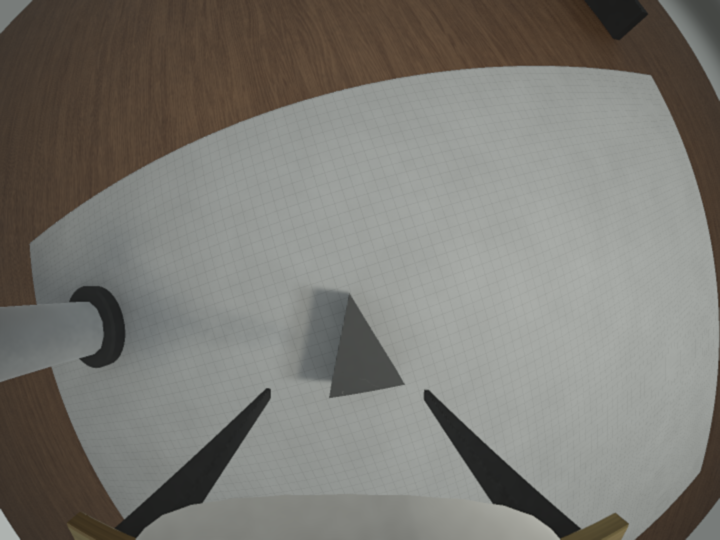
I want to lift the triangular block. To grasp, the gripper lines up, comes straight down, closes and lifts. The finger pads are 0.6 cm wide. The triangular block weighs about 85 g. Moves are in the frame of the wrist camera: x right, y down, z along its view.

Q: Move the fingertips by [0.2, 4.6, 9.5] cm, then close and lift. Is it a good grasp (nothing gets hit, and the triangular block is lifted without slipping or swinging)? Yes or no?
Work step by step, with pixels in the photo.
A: Open fingertips: [308, 399] and [401, 399]
Their height above the table: 2.4 cm
Way in: clear.
Between the pads: nothing. They close 0.6 cm to the side of it.
Answer: No
